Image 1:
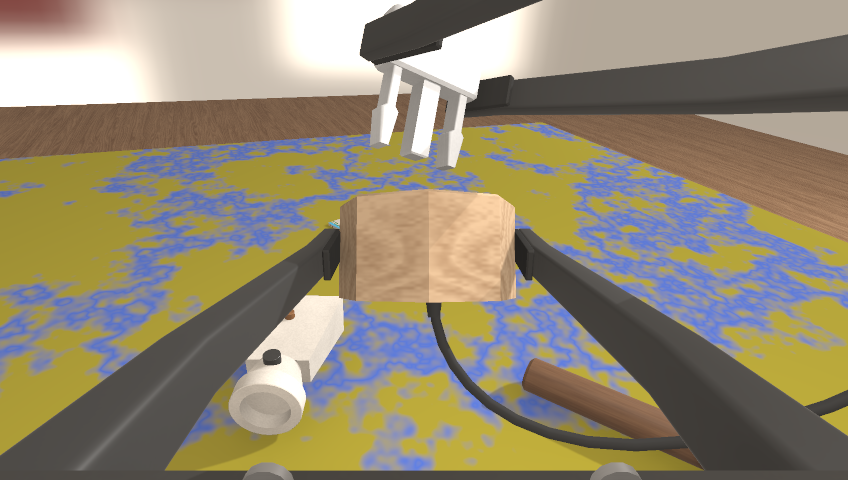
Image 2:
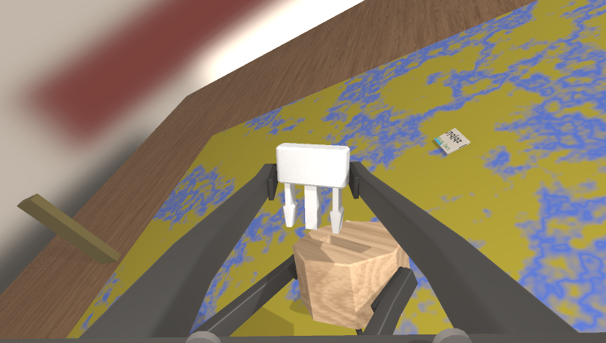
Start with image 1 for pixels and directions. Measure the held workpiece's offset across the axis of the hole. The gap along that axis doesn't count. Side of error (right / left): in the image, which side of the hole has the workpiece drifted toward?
Left
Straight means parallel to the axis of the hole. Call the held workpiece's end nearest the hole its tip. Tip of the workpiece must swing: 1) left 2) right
2
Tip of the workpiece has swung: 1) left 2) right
1
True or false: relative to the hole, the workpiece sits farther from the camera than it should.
False
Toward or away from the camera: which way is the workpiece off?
Toward the camera
